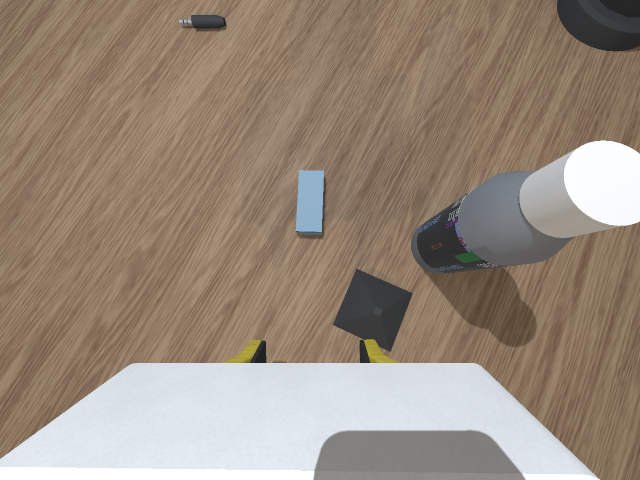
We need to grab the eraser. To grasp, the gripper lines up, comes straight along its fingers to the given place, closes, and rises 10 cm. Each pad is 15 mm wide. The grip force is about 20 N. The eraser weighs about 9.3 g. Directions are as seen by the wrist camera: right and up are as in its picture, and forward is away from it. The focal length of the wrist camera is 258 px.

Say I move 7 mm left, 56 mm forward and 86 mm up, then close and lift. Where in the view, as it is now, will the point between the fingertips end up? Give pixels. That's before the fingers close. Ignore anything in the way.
[306, 214]

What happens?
It's held firmly, and lifts cleanly.

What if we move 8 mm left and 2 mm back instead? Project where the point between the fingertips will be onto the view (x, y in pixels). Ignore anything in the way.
[299, 353]
